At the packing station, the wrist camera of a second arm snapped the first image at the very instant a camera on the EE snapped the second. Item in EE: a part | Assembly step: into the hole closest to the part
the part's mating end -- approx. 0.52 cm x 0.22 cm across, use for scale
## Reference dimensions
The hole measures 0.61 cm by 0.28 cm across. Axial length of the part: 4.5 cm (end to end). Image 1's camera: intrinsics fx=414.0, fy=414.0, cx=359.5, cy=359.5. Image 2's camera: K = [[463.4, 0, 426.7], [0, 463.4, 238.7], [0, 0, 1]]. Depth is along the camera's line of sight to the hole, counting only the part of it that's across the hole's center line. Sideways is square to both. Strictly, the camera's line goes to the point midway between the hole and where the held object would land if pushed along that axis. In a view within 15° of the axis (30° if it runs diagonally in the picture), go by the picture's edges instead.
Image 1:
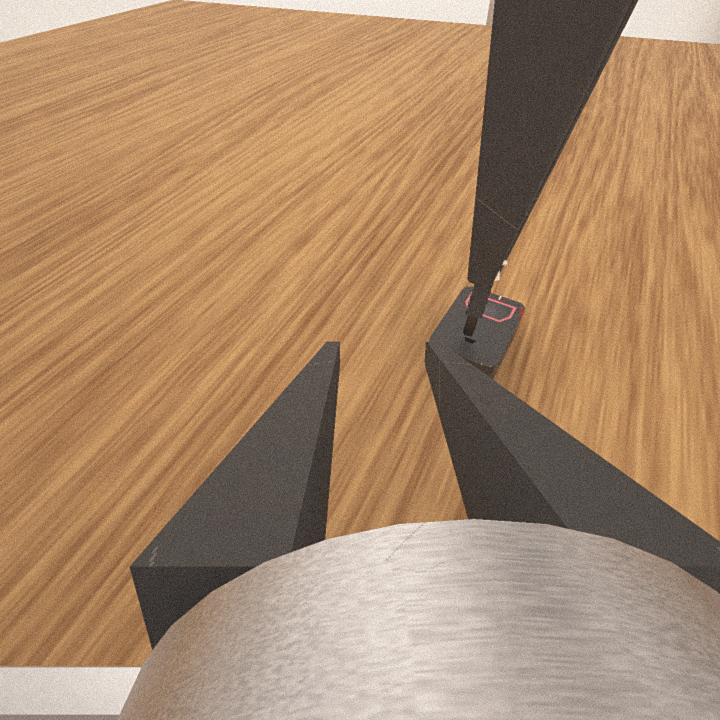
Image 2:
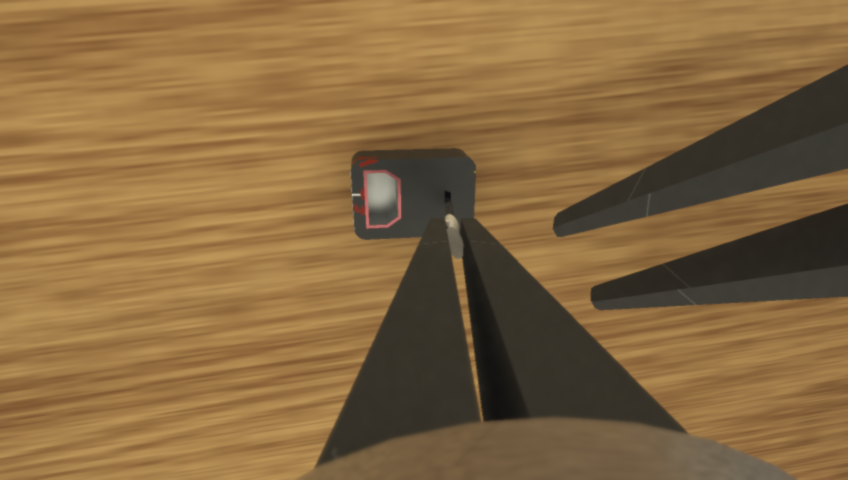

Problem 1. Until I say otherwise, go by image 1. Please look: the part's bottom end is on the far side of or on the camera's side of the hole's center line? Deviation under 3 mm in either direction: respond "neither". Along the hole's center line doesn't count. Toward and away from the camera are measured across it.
neither

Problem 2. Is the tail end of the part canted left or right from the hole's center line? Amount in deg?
2° right

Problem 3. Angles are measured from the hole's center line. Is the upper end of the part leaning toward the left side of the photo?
No

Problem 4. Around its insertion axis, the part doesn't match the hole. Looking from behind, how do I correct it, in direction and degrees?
Clockwise by 17°

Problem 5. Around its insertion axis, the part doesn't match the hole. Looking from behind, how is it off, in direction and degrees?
Counter-clockwise by 17°

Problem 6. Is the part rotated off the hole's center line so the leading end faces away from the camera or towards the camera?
towards

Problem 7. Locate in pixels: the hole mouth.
(469, 340)

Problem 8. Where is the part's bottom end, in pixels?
(467, 334)

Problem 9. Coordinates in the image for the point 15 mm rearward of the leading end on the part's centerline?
(475, 309)

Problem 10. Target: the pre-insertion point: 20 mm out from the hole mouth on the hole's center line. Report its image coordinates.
(477, 310)

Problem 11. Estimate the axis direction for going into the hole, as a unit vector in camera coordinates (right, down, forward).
[0.02, 0.66, 0.76]

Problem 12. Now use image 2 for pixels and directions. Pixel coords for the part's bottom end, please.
(448, 202)

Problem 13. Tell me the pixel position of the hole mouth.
(447, 196)

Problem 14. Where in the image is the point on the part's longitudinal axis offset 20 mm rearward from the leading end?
(451, 218)

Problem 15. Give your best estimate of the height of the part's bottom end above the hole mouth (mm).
3.3

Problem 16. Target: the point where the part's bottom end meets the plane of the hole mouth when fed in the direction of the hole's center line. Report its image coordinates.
(447, 200)

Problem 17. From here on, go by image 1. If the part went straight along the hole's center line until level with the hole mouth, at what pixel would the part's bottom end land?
(466, 339)

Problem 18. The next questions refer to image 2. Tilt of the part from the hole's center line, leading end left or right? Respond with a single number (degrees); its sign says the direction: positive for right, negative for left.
6

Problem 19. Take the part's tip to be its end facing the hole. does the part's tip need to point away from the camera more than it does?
no

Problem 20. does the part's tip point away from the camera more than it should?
yes

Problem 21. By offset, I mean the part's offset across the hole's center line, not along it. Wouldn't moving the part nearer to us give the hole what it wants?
Yes

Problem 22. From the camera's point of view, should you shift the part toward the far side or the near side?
The near side
